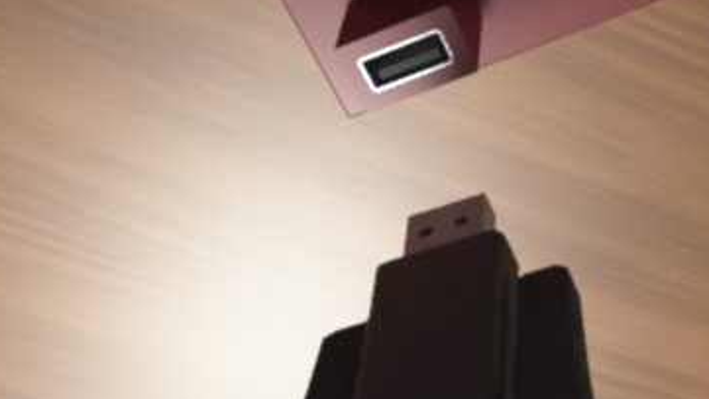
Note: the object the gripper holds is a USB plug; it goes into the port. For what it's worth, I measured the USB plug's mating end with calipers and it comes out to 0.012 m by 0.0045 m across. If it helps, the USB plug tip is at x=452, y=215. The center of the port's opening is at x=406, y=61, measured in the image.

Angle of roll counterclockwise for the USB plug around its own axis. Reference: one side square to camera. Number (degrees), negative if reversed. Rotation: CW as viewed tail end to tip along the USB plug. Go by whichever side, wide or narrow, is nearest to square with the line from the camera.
27

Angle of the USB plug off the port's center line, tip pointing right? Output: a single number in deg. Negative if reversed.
-1

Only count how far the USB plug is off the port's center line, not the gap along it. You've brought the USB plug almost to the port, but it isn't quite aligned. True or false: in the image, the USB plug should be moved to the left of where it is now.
True

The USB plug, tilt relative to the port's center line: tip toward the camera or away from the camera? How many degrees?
Toward, 2°

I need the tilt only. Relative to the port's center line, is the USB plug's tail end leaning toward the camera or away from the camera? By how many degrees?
Away, 2°

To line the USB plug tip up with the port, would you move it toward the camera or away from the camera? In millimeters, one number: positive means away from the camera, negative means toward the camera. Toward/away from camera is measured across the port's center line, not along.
-16.0

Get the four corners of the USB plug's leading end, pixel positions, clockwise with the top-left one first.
x=407, y=215, x=484, y=191, x=496, y=215, x=420, y=239

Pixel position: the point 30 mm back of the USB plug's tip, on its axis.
x=439, y=353

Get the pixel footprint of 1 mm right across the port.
7.1

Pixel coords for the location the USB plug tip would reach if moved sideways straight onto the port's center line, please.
x=397, y=106

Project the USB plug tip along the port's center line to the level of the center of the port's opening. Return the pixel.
x=457, y=167

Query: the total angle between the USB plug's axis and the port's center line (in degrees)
2°
